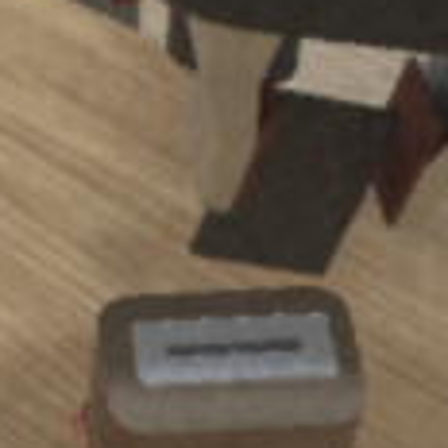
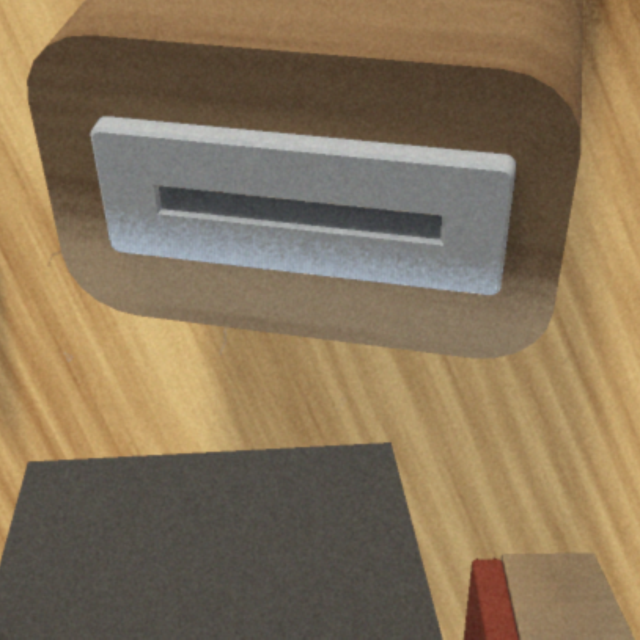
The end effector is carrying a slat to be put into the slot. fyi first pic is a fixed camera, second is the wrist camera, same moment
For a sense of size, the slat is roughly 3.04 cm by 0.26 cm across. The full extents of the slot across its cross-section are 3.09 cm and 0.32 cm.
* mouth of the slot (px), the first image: (234, 347)
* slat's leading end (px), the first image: (256, 263)
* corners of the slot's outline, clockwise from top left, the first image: (165, 345), (301, 337), (304, 349), (167, 356)
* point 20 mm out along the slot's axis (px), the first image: (247, 292)
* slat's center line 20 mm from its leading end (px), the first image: (292, 186)
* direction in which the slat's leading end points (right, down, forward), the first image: [-0.27, 0.73, 0.63]
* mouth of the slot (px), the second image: (296, 214)
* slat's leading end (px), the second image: (212, 463)
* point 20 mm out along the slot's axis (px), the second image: (250, 340)
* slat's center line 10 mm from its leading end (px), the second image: (212, 541)
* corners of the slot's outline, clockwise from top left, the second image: (157, 187), (441, 218), (440, 241), (160, 211)
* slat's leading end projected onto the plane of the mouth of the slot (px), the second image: (295, 231)
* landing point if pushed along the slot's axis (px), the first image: (235, 355)

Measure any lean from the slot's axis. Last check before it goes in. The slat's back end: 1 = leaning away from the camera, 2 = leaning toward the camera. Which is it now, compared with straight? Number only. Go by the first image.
1

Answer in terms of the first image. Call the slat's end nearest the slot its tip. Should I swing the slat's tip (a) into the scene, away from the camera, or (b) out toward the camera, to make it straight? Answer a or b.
a

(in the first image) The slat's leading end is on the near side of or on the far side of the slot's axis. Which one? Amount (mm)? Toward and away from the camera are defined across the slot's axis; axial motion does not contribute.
2 mm to the near side

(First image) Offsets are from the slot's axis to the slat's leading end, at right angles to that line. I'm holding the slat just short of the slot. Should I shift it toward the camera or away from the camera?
I should shift it away from the camera.

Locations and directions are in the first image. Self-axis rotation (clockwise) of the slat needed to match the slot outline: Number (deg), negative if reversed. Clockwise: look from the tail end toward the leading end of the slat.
0.0

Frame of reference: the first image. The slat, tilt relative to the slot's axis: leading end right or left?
left
